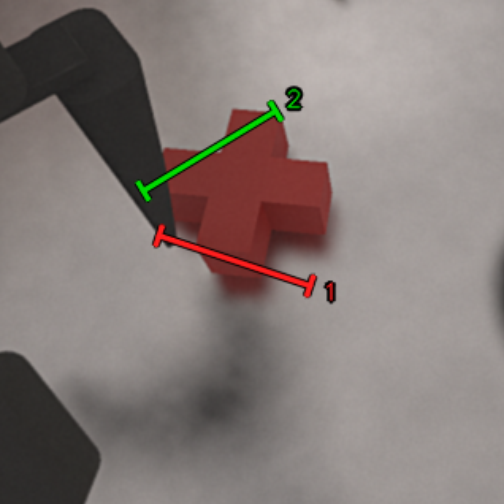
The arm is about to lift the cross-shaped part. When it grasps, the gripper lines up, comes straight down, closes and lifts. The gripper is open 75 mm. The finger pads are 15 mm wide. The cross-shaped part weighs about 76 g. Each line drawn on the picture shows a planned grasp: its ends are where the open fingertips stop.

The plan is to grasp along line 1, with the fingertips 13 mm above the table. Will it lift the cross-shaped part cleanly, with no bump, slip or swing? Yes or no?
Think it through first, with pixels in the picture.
Open fingertips: [159, 235] and [310, 285]
Way in: clear.
The fingers overlap it by 15 mm from their tips.
Width at the pads: 25 mm
Once gripped, the pads press on it about 5° from head-on.
Weight: about 76 g
Center of mass: [246, 191], 34 mm horizontally from the middle of where it's gripped
The pads can hold that.
Answer: Yes
